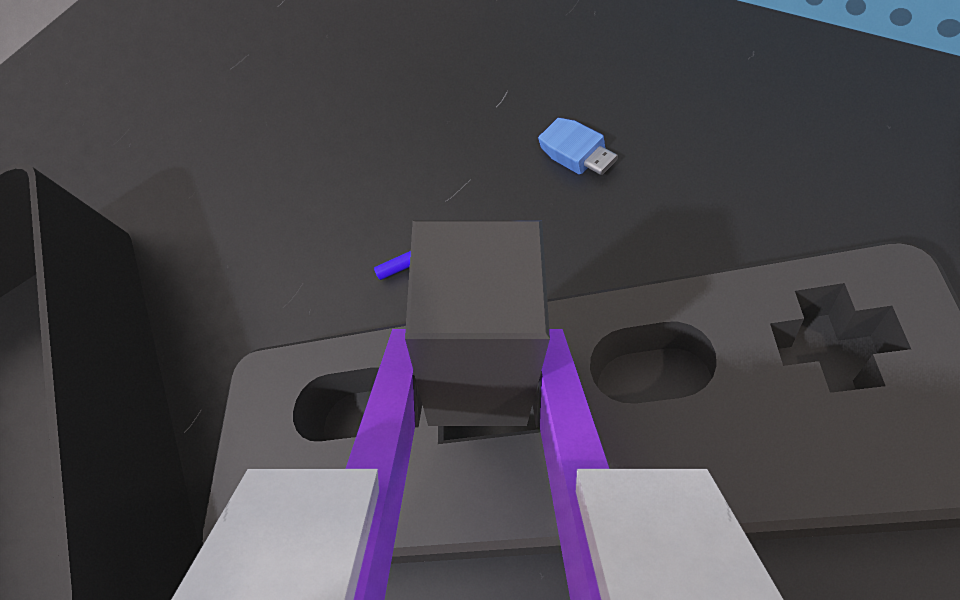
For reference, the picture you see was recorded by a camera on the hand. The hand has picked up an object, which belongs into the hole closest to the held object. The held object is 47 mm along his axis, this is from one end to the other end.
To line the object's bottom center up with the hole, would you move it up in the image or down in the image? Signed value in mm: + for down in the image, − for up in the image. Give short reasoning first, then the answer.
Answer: Bottom at [477, 380], hole at [489, 384]
Gap along the axis ≈ 7.1 mm
Pushed straight in, it lands at [486, 390]
Its miss has a component of 5.9 px down in the image
Scale that way ≈ 3.96 px/mm
Offset = 5.9 / 3.96 = 1.5 mm
Answer: -1.5

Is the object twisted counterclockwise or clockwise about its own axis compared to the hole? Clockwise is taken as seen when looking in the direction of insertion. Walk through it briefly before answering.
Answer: Across its bottom, its midline runs from [433, 380] to [521, 380]
Matched to the hole, that would run from [433, 381] to [521, 378]
So it's rolled about 2° clockwise
Answer: clockwise

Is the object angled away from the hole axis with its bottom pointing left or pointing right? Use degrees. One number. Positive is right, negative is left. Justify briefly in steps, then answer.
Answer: Bottom at [477, 380]
30 mm back along its center line: [477, 322]
If it were straight, that would be at [430, 325]
The difference has a component of 44.8 px right
At about 5.18 px/mm, that's 44.8 / 5.18 = 8.6 mm
Its top leans asin(8.6 / 30) = 17° that way, so its bottom points left
Answer: -17

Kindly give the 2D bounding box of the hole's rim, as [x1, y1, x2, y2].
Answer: [441, 331, 543, 439]

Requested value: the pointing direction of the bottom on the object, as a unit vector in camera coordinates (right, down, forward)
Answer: [0.00, 0.48, 0.88]

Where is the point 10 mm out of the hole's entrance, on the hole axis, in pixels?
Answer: [477, 369]
